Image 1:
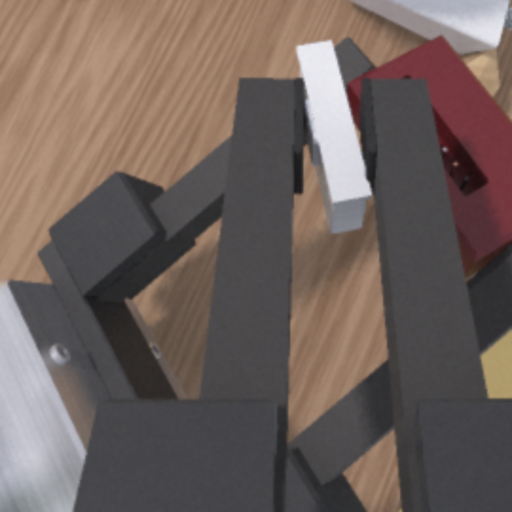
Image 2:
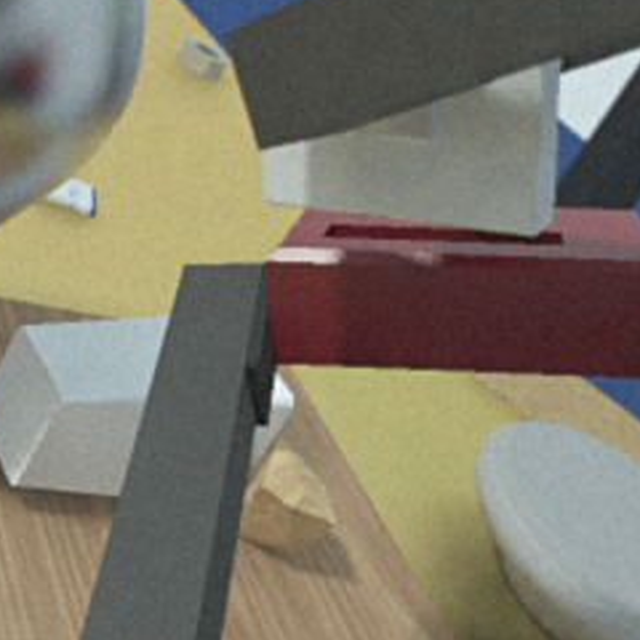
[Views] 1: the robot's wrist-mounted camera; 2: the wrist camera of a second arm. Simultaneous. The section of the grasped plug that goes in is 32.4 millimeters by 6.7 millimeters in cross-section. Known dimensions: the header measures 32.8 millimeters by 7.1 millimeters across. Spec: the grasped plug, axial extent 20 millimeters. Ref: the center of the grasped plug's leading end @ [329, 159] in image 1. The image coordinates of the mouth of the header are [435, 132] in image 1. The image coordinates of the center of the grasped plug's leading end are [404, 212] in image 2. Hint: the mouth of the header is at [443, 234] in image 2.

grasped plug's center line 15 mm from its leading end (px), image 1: [331, 127]
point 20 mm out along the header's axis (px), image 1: [449, 90]
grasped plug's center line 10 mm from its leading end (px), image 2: [405, 122]
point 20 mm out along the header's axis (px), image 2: [446, 90]
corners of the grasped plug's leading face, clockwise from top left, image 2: [261, 202], [291, 190], [554, 221], [536, 237]
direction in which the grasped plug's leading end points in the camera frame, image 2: [-0.02, 0.96, 0.28]
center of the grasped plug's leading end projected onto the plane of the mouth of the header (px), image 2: [403, 300]
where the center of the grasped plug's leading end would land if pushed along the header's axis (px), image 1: [328, 178]

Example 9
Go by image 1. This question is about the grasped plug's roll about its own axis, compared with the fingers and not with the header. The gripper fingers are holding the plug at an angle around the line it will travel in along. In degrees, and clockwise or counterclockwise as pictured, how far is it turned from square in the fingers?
12 degrees, counterclockwise

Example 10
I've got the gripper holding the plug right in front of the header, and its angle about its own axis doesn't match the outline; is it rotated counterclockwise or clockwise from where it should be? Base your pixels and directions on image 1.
It's rotated 19° clockwise from where it should be.

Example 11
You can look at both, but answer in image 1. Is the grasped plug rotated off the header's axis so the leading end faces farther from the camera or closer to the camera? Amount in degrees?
0°

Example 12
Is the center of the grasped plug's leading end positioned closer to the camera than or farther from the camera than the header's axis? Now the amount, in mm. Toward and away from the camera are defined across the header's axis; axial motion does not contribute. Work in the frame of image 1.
closer, 17.1 mm
